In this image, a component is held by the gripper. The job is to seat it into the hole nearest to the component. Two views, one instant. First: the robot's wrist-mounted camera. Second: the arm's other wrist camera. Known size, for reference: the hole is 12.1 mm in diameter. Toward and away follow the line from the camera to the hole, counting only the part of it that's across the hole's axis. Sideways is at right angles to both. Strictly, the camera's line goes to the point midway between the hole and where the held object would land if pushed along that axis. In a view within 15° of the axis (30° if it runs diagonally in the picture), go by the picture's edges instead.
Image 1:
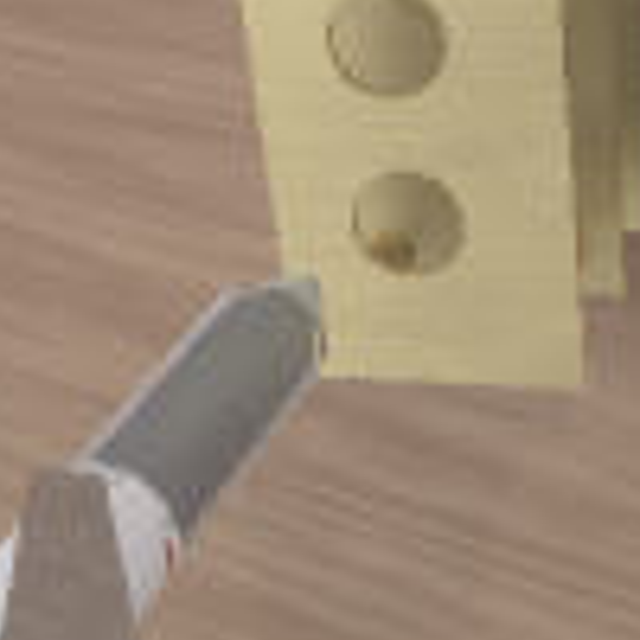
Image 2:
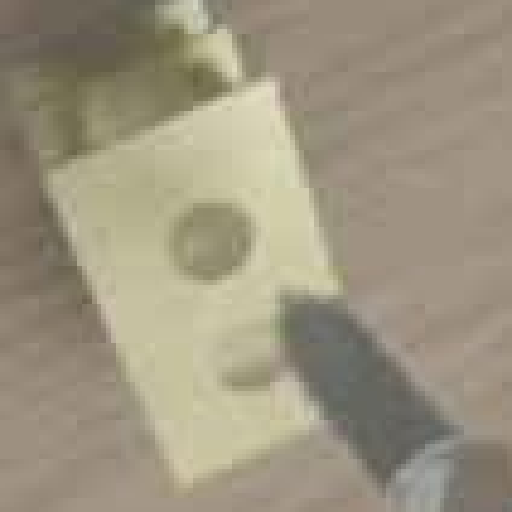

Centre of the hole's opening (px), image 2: (211, 241)
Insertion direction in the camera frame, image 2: [-0.42, -0.51, 0.75]
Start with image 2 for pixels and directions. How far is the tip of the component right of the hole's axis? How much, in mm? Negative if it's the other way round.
4.3
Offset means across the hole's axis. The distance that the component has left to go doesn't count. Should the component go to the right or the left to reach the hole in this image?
The left
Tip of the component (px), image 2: (287, 298)
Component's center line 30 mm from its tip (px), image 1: (177, 449)
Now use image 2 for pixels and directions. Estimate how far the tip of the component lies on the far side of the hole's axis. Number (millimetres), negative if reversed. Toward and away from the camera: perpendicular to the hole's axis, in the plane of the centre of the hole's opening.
2.4
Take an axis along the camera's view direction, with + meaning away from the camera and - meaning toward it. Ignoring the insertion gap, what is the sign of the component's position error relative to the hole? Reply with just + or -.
+
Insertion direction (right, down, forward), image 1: [0.42, -0.50, 0.75]
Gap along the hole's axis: 17.3 mm
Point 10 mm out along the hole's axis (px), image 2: (232, 276)
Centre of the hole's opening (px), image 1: (407, 224)
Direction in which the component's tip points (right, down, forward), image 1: [0.47, -0.49, 0.73]
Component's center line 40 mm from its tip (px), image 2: (431, 477)
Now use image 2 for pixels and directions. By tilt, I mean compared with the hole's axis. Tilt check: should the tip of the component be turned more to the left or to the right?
right
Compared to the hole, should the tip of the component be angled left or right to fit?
Right.
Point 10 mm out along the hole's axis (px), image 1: (378, 268)
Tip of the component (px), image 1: (308, 287)
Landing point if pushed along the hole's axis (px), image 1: (361, 210)
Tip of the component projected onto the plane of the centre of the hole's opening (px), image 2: (246, 236)
